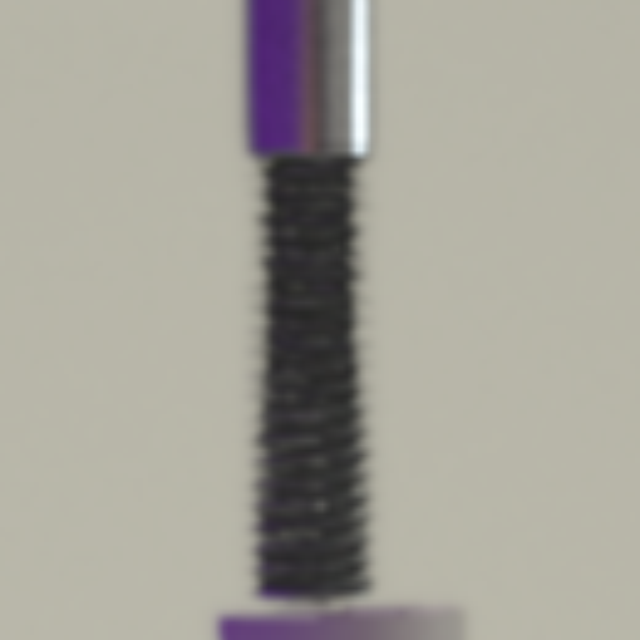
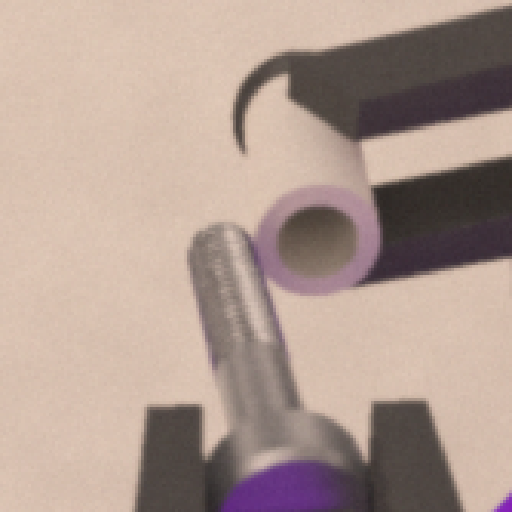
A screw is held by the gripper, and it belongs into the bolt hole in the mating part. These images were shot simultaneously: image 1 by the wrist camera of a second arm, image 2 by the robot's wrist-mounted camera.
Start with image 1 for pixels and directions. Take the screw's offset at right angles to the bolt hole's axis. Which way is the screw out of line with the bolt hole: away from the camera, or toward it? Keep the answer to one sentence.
It is out of line away from the camera.
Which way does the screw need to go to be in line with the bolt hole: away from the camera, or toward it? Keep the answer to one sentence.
It needs to go toward the camera.
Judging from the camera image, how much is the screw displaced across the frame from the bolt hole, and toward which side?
2 mm toward the left
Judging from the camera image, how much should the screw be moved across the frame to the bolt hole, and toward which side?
2 mm toward the right
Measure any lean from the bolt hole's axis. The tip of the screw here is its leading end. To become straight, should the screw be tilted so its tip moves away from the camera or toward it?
It should be tilted so its tip moves toward the camera.
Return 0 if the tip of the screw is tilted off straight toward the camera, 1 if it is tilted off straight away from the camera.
1
